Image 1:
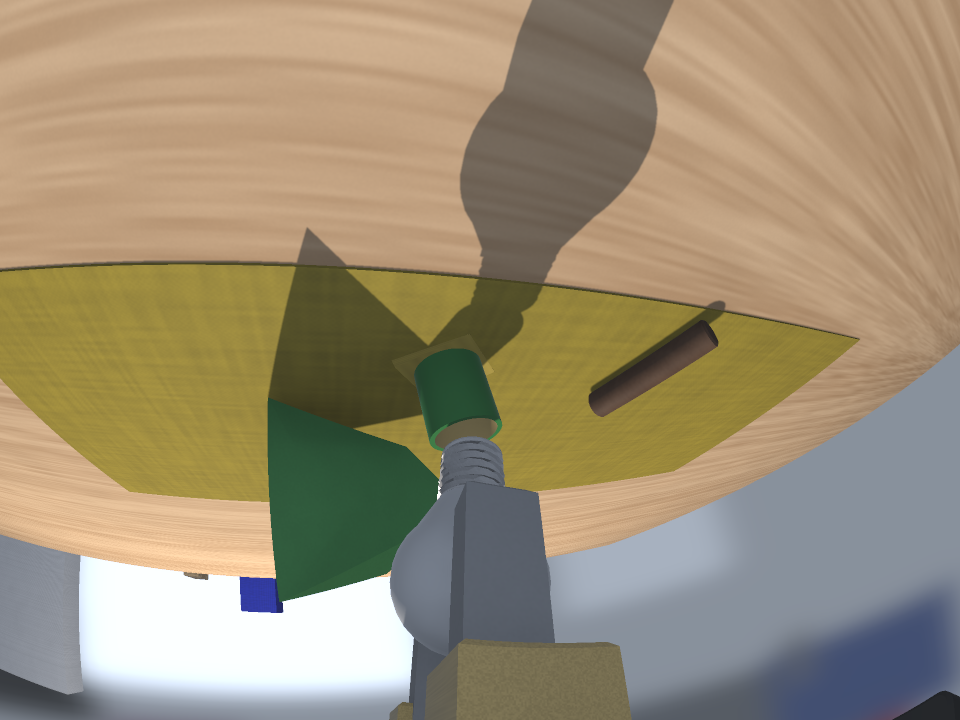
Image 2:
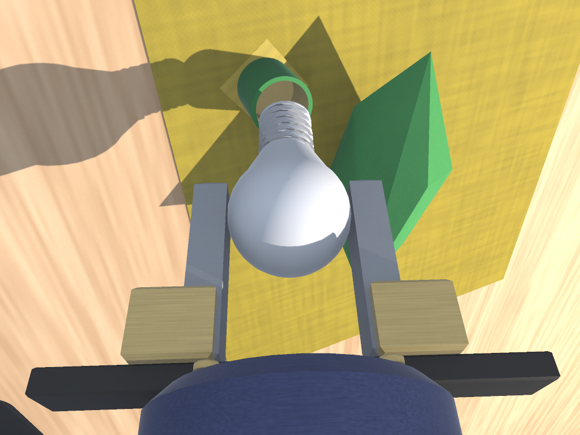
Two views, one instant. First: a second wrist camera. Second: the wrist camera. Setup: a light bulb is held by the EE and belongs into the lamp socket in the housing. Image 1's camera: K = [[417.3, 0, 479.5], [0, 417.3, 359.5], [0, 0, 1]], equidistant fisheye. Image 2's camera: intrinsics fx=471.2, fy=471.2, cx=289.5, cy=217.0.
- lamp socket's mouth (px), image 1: [466, 434]
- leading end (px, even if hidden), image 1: [472, 456]
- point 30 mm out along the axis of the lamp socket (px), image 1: [497, 536]
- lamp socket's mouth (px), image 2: [282, 108]
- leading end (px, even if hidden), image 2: [285, 119]
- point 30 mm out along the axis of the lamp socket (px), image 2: [312, 145]
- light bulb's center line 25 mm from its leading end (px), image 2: [287, 180]
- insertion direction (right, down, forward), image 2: [-0.29, -0.53, 0.79]
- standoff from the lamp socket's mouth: 7.5 mm
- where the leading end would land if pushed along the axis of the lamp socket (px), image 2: [278, 111]
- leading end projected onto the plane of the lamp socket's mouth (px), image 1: [464, 432]
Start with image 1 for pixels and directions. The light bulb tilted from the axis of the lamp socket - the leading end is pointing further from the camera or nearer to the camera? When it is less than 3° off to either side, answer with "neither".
further
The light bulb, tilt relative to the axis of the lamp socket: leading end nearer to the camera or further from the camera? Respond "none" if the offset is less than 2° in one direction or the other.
further
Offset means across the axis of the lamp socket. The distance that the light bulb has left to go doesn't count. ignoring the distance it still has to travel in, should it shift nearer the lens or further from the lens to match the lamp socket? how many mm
further from the lens, 1.7 mm
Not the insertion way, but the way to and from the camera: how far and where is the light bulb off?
1.7 mm too close to the camera
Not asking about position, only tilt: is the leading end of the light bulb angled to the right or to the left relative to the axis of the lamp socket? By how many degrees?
13° right
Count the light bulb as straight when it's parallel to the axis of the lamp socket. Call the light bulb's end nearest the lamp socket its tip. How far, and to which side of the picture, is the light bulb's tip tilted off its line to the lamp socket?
13° to the right
